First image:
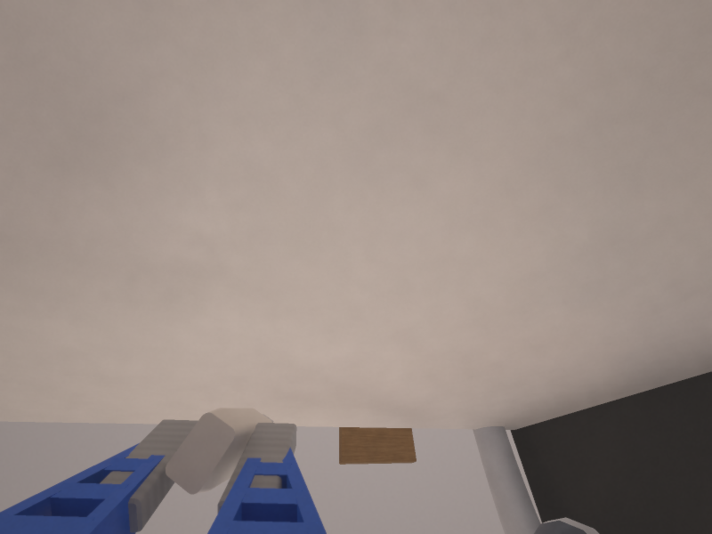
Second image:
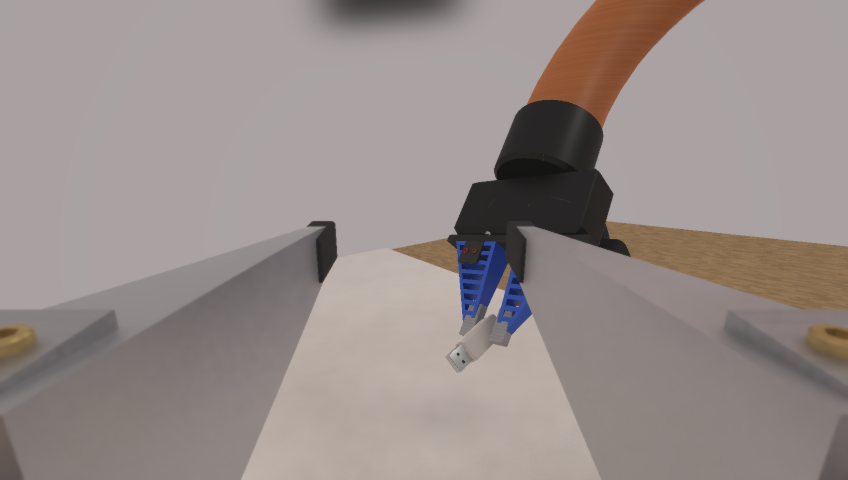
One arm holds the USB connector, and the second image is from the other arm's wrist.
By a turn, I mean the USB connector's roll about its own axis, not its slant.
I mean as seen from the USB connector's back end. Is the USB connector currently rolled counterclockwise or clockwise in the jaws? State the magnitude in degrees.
28 degrees clockwise
